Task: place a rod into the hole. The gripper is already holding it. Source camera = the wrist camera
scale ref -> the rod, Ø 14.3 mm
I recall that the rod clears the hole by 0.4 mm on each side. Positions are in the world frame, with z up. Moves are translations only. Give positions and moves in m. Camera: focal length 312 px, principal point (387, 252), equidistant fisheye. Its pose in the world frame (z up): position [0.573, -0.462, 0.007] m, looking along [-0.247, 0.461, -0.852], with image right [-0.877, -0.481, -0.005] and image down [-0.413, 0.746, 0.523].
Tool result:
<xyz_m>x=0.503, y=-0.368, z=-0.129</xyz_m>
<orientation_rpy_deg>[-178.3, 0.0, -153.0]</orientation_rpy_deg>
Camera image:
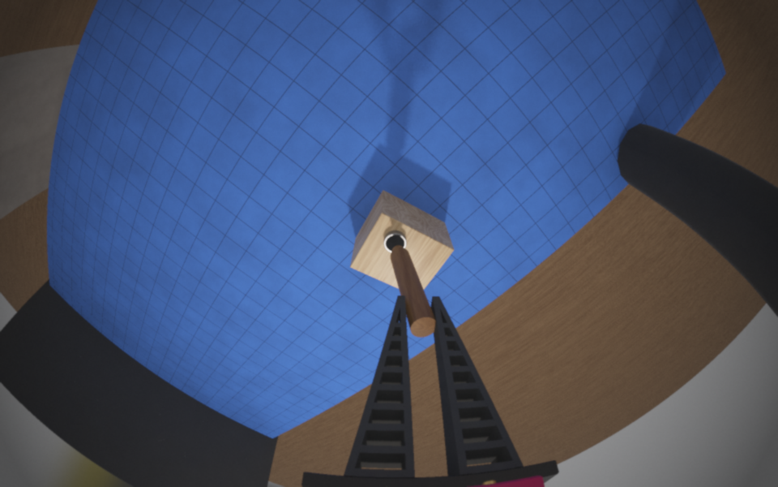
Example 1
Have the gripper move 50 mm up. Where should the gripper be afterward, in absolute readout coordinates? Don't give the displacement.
x=0.503, y=-0.368, z=-0.079
